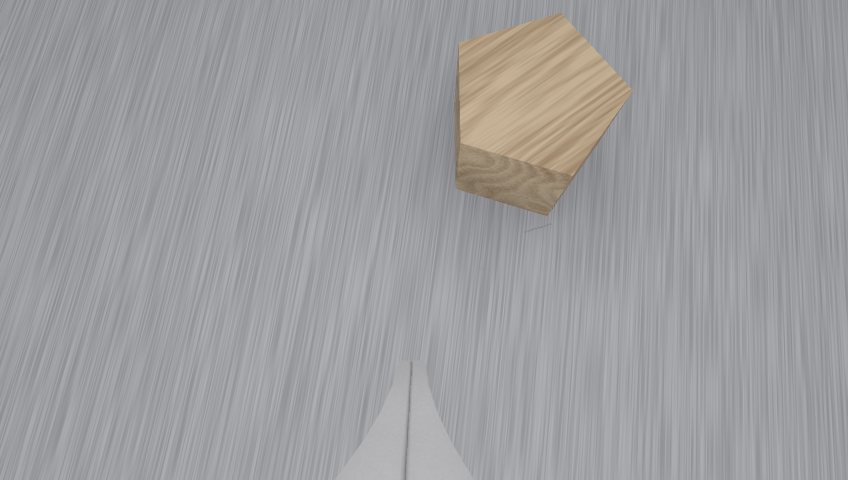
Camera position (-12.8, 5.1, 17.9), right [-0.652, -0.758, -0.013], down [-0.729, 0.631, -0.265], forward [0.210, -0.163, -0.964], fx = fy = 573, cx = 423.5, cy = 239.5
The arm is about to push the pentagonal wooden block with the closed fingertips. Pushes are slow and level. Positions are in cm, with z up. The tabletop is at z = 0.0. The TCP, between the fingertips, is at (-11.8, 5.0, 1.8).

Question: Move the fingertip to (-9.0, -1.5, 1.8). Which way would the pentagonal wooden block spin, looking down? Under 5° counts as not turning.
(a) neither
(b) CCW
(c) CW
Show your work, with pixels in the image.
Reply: The push goes from (411, 365) to (514, 153).
In the image, it goes mostly up.
The center of mass is at (526, 120).
The push's line passes through the center of mass.
Pushing up, through the center of mass, slides it with almost no turn.
Answer: a
